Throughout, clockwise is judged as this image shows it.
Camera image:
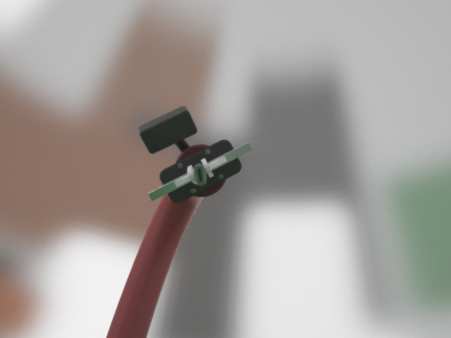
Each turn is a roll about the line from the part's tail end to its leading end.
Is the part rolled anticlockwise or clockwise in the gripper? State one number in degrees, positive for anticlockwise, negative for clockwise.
-19
